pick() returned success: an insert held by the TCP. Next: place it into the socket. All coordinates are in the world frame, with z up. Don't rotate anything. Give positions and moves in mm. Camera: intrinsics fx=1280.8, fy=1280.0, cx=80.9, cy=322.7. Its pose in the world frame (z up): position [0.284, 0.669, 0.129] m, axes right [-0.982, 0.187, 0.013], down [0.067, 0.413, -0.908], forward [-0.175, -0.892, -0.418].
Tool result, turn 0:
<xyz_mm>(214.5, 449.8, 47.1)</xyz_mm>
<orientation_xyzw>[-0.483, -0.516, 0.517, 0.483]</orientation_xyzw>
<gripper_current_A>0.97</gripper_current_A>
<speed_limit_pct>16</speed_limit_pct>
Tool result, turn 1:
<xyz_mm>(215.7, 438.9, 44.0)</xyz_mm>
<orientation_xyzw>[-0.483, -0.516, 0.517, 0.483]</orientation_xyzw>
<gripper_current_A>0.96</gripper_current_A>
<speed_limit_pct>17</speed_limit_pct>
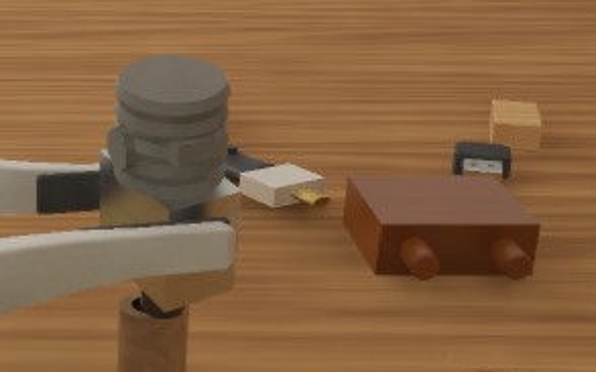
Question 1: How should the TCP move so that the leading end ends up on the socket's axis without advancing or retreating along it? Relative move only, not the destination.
(1.1, -3.5, 0.0)
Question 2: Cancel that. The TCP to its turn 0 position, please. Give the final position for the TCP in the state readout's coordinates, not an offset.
(214.5, 449.8, 47.1)
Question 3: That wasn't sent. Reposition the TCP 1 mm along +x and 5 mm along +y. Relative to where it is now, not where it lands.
(1.0, 5.0, 0.0)
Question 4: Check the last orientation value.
[-0.483, -0.516, 0.517, 0.483]
